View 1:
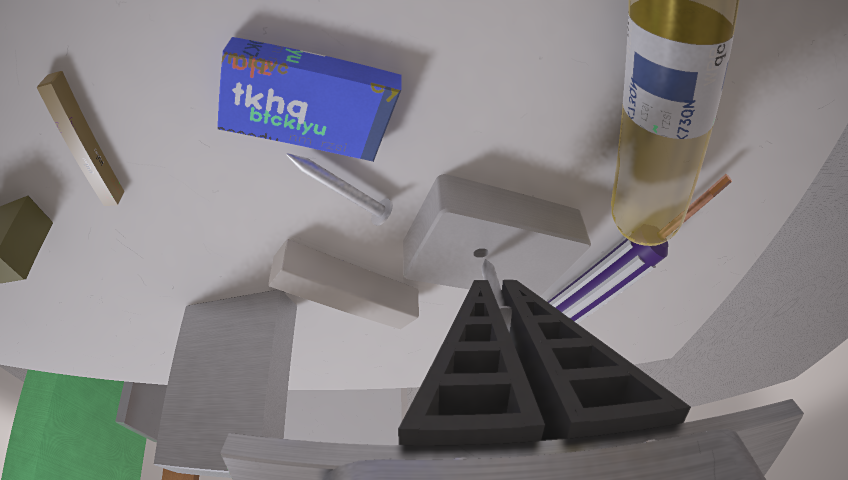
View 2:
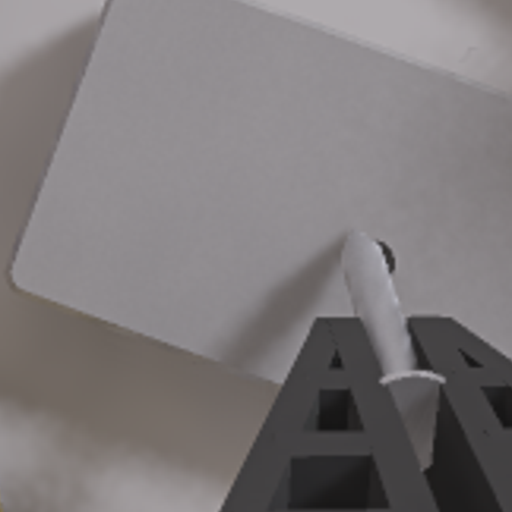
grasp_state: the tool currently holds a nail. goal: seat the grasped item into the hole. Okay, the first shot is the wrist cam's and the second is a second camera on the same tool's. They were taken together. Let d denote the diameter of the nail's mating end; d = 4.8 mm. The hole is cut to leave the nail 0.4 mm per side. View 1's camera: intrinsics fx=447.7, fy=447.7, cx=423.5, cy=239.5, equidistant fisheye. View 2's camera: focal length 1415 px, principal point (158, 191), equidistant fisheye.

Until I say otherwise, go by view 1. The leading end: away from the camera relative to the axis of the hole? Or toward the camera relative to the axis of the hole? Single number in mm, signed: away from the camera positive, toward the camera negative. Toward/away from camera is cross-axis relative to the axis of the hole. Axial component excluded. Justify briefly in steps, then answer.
Leading end at (485, 259), hole at (481, 253)
Gap along the axis ≈ 0.3 mm
Pushed straight in, it lands at (485, 259)
Its miss has a component of 6.6 px away from the camera
Scale that way ≈ 1.56 px/mm
Offset = 6.6 / 1.56 = 4.2 mm
So: 4.2
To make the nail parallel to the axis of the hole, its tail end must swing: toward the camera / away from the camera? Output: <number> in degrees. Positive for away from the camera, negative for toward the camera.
28
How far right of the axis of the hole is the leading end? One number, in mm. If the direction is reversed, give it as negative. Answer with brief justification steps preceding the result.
Leading end at (485, 259), hole at (481, 253)
Gap along the axis ≈ 0.3 mm
Pushed straight in, it lands at (485, 259)
Its miss has a component of 3.4 px right
Scale that way ≈ 2.69 px/mm
Offset = 3.4 / 2.69 = 1.3 mm
So: 1.3
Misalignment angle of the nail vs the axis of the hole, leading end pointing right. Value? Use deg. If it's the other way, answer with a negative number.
-3
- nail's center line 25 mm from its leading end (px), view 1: (494, 293)
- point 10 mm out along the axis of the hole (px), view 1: (484, 275)
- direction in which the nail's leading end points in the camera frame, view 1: [0.00, -0.40, 0.92]
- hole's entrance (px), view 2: (371, 263)
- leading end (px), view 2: (353, 230)
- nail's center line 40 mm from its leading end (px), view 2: (406, 413)
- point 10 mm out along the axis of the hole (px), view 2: (381, 261)
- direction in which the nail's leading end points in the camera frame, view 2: [0.00, -0.40, 0.92]
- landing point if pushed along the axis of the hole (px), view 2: (353, 230)
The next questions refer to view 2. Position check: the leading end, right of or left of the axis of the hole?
left
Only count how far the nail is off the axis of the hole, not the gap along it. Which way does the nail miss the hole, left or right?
left
